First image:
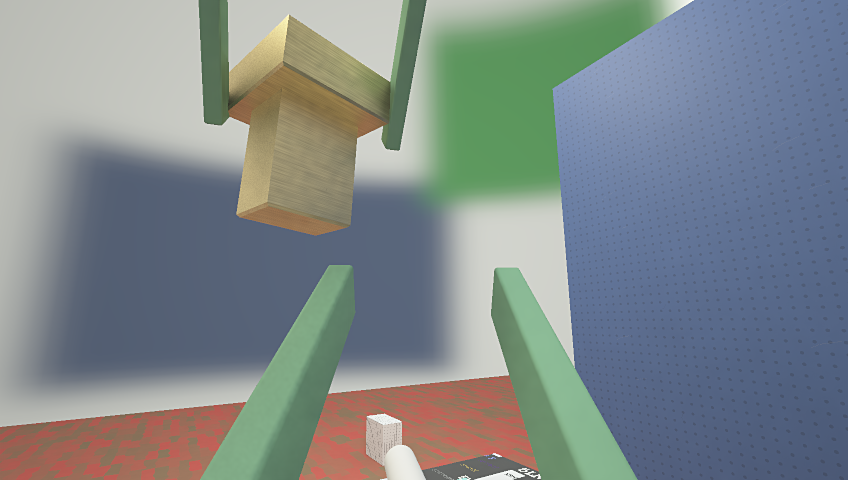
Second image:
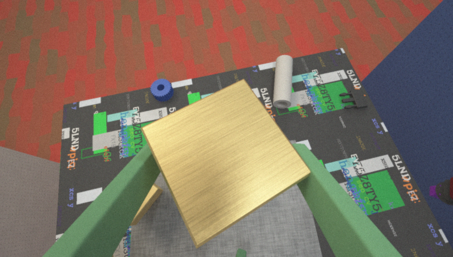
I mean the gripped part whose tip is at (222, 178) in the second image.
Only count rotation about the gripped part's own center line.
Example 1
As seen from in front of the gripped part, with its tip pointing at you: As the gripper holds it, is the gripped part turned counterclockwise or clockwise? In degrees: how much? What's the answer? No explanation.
31.1° clockwise
